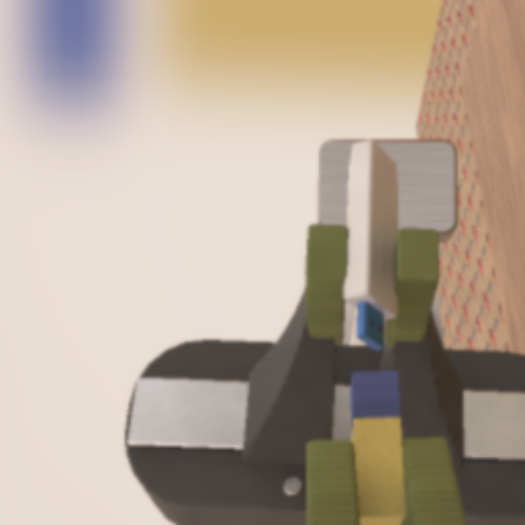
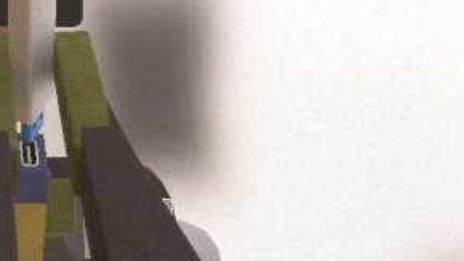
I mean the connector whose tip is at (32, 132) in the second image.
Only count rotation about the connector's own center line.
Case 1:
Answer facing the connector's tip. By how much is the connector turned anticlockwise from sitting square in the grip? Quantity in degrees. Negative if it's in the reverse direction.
30

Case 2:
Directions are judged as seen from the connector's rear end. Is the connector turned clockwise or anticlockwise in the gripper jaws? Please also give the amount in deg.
clockwise, 30°

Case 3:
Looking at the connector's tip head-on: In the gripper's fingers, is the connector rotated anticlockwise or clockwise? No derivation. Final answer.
anticlockwise
